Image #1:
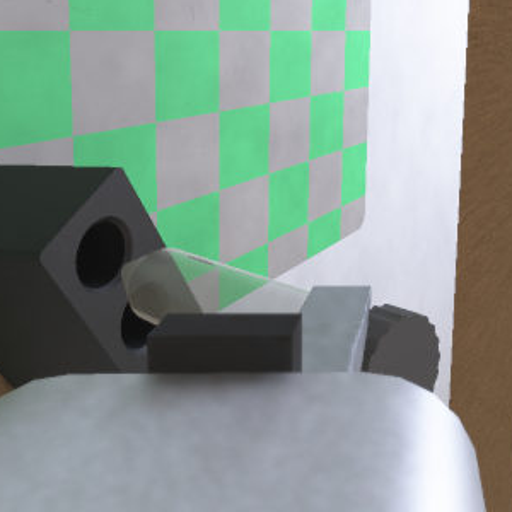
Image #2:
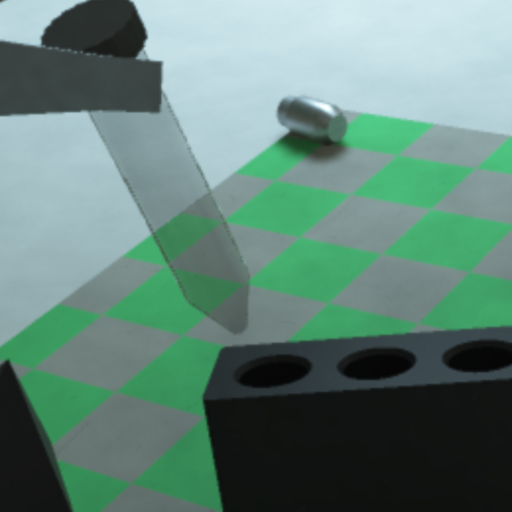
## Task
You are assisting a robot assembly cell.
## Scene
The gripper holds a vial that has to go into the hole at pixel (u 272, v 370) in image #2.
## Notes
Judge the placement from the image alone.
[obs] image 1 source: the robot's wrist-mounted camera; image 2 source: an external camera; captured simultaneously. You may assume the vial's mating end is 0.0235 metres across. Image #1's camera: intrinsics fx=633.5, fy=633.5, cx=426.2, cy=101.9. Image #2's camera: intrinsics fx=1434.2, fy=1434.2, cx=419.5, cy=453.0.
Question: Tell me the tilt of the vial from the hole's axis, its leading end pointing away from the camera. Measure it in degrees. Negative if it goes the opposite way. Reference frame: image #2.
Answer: 17
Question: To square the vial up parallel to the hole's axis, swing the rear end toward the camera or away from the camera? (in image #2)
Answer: Away
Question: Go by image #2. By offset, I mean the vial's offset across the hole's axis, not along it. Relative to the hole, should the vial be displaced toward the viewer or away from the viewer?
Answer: Away from the viewer
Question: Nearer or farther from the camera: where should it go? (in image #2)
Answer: farther
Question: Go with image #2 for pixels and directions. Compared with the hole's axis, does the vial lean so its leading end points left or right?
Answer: Right
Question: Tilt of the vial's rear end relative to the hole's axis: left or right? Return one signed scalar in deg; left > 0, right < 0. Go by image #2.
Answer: 13
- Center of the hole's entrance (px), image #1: (105, 254)
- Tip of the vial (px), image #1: (129, 270)
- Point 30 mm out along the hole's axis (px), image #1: (173, 259)
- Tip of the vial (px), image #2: (239, 328)
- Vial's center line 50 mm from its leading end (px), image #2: (184, 218)
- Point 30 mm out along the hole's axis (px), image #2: (261, 293)
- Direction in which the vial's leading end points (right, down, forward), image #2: [0.27, 0.65, 0.71]
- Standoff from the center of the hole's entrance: 22.4 mm
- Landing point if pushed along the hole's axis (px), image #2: (248, 386)
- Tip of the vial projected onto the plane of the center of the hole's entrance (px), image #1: (76, 267)
